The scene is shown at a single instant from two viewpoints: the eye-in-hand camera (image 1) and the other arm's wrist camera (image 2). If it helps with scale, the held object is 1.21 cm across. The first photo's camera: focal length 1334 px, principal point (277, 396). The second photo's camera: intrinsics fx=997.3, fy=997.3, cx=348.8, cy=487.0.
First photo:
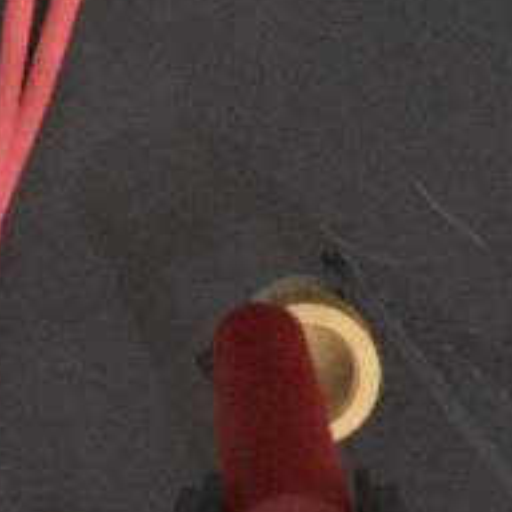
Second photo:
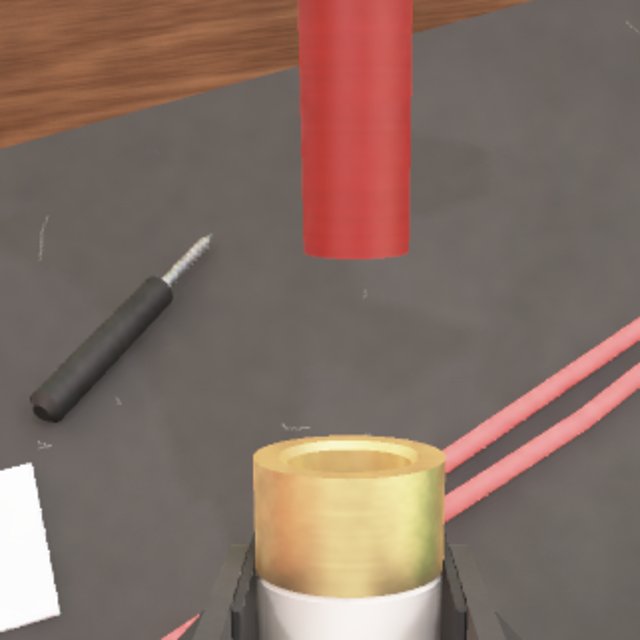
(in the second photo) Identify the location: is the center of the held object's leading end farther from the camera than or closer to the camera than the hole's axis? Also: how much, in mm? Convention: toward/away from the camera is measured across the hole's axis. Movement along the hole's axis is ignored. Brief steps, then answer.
The second photo: tip at (356, 251), hole at (349, 455)
The first photo: tip at (260, 347), hole at (306, 376)
Let g be the gap along the axis, d the offset away from the second photo's camera, and s the offset to the right in the second photo
s ≈ 0.8 mm
In the second photo it looks 23.4 mm out along the axis: 0.97 g + 0.22 d = 23.4
In the first photo it looks -4.1 mm out along the axis: 0.25 g - 0.81 d - 0.54 s = -4.1
Solving: g = 21.6 mm, d = 11.2 mm
Answer: 11.2 mm farther
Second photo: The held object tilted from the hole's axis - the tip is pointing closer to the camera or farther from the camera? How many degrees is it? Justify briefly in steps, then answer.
Tip at (356, 251)
20 mm back along its center line: (355, 62)
If it were straight, that would be at (356, 64)
The difference has a component of 3.2 px closer to the camera
At about 1.43 px/mm, that's 3.2 / 1.43 = 2.2 mm
Its back end leans asin(2.2 / 20) = 6° that way, so its tip points farther from the camera
Answer: 6° farther
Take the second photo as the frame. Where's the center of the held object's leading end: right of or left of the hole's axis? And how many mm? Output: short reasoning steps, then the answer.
Tip at (356, 251), hole at (349, 455)
Gap along the axis ≈ 21.5 mm
Pushed straight in, it lands at (355, 434)
Its miss has a component of 6.5 px right
Scale that way ≈ 8.68 px/mm
Offset = 6.5 / 8.68 = 0.7 mm
Answer: 0.7 mm right
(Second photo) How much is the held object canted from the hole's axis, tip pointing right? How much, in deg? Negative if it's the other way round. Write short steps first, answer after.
Tip at (356, 251)
20 mm back along its center line: (355, 62)
If it were straight, that would be at (356, 64)
The difference has a component of 1.4 px left
At about 9.19 px/mm, that's 1.4 / 9.19 = 0.2 mm
Its back end leans asin(0.2 / 20) = 1° that way, so its tip points right
Answer: 1
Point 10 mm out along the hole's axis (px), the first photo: (307, 394)
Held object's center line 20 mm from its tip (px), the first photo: (268, 403)
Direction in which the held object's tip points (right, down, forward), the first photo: [-0.06, -0.35, 0.94]
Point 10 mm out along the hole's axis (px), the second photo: (349, 364)
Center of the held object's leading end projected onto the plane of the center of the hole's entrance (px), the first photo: (262, 313)
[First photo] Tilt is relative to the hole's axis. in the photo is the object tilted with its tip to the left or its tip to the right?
left
